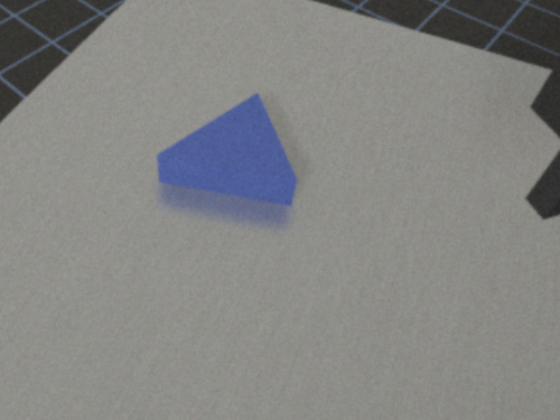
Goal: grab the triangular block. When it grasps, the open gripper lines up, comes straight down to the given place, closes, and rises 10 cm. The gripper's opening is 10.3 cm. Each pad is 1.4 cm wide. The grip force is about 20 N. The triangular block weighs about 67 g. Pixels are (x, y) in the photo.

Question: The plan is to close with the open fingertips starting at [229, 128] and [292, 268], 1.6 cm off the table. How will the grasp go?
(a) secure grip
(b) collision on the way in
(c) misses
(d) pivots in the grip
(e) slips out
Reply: b
